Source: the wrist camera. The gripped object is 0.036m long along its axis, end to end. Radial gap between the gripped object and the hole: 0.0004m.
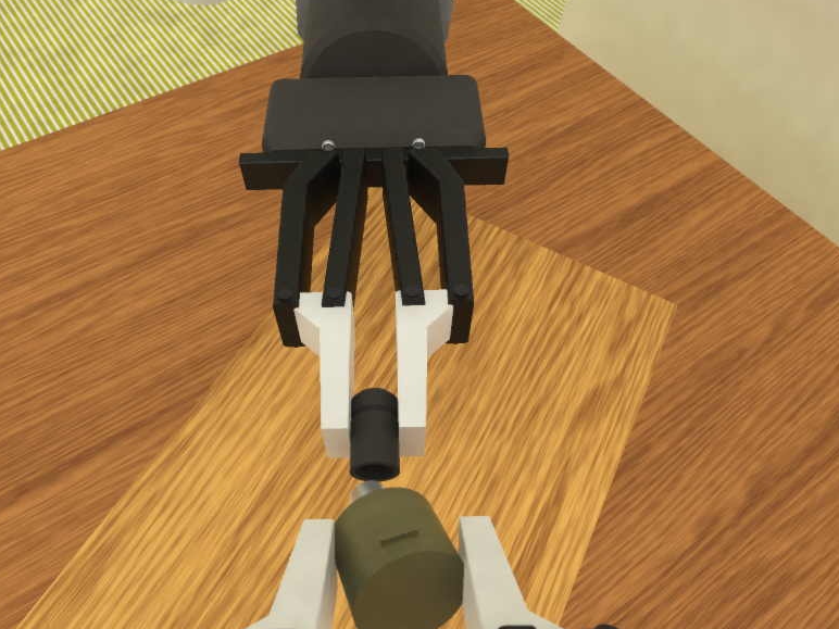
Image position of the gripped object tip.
(367, 494)

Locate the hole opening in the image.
(374, 472)

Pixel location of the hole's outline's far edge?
(374, 479)

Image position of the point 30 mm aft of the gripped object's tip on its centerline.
(403, 577)

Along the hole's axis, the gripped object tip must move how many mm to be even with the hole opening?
7 mm

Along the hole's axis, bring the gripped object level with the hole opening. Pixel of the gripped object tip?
(367, 471)

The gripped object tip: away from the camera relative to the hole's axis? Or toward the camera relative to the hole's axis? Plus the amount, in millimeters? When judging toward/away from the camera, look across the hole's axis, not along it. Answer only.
0 mm

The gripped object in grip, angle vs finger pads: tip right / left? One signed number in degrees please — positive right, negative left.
-17

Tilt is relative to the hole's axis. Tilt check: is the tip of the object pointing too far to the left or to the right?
left

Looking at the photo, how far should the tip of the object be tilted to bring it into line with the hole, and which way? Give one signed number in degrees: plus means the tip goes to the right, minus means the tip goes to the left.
16°

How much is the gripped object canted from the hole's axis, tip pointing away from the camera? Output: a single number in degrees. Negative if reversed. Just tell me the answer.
29

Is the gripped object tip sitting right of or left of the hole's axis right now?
left

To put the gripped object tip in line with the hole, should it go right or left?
right
